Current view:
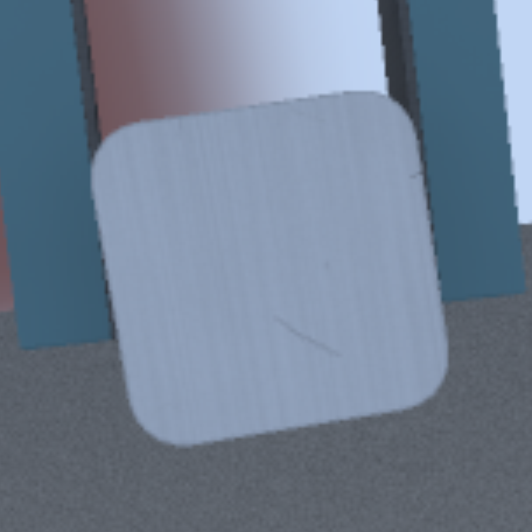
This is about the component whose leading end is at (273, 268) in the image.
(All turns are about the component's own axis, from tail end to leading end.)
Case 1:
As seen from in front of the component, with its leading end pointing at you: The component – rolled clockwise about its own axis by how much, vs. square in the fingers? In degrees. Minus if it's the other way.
-3
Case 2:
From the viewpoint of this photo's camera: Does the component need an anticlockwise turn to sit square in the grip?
No
